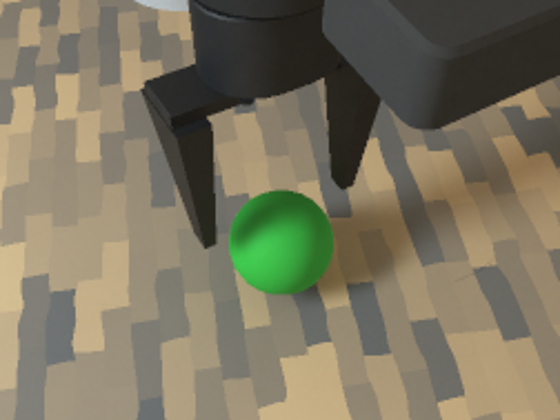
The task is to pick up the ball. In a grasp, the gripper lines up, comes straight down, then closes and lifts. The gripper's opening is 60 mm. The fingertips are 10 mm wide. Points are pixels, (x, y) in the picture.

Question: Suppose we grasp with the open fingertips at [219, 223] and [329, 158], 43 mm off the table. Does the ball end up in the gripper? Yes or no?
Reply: No
